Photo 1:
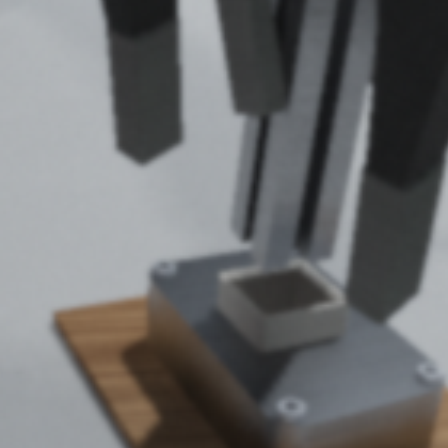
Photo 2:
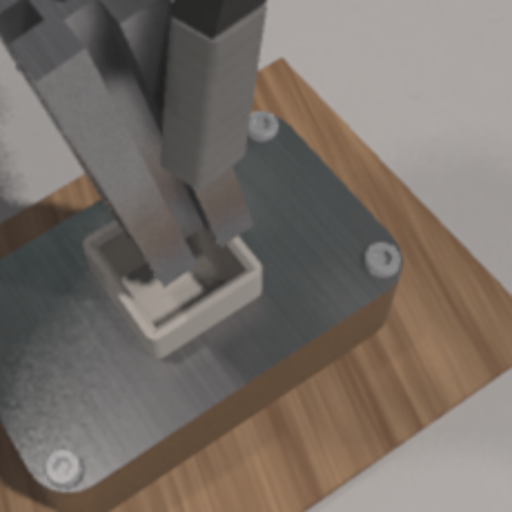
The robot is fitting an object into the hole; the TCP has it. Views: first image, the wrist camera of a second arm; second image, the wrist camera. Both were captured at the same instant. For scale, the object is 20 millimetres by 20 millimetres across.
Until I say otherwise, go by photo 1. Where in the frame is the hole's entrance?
[283, 287]
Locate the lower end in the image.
[280, 243]
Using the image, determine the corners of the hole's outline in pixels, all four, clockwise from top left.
[229, 276], [298, 264], [339, 299], [267, 313]
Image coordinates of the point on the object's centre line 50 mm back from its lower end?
[310, 67]
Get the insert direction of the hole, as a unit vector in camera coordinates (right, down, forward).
[-0.06, 0.90, 0.44]
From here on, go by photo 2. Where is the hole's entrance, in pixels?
[170, 255]
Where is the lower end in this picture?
[179, 217]
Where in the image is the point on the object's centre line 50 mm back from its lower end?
[109, 78]
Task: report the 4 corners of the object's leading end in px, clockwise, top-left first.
[108, 210], [192, 151], [253, 225], [164, 288]
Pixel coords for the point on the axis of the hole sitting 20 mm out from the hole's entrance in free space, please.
[164, 205]
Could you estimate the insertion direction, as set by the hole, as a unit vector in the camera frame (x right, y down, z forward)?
[0.13, 0.53, 0.84]
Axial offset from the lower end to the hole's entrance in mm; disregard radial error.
11.6 mm
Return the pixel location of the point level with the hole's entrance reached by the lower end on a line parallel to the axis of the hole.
[182, 245]
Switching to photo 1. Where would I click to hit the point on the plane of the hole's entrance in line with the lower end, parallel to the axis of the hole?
[276, 282]
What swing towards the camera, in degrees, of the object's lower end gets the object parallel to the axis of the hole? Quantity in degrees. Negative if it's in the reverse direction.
9
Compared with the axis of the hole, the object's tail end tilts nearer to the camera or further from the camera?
nearer
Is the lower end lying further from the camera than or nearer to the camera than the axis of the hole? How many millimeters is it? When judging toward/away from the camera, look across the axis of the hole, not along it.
further, 2.3 mm
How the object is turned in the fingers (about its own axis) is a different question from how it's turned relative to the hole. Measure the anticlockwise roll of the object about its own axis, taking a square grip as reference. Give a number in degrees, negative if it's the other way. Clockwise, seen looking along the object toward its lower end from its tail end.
-16
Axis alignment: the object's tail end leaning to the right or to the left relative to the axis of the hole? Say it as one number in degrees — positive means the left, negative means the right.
-4
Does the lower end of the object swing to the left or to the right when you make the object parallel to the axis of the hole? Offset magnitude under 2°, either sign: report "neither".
right
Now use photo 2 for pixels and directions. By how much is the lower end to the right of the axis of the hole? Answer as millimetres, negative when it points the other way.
2.4
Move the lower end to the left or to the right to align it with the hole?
left
